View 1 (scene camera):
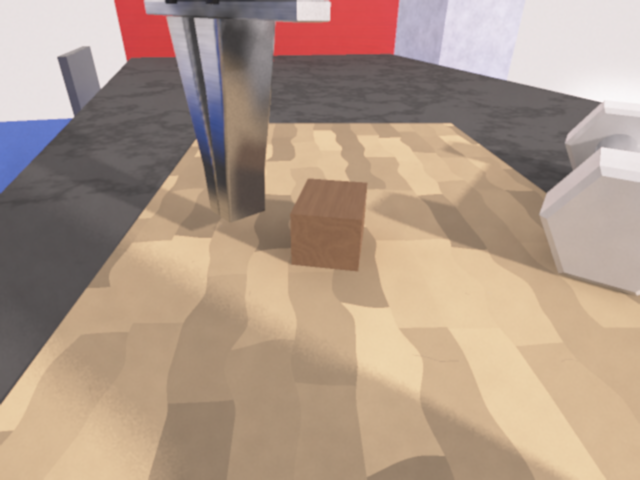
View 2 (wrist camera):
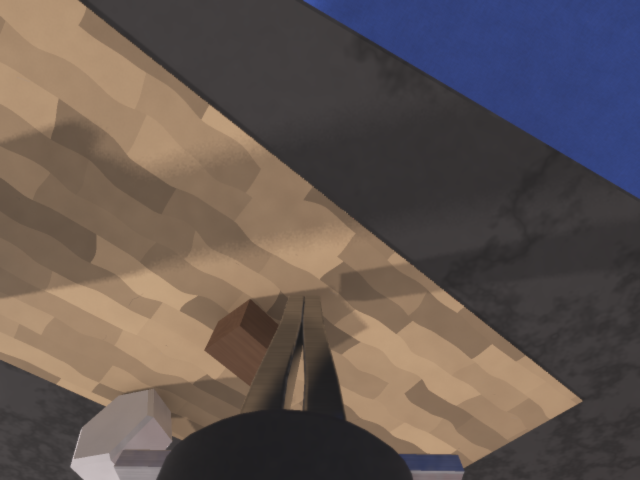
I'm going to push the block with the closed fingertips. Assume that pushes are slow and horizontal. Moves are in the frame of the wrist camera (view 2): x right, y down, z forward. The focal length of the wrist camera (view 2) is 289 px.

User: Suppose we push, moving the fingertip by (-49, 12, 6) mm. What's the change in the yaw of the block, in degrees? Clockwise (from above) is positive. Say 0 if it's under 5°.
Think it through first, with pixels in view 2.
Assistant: The push goes from (304, 309) to (230, 325).
In view 2, it goes mostly left.
The center of mass is at (251, 343).
The push's line passes above the center of mass.
Pushing left, above the center of mass, turns it counterclockwise.
Answer: -48
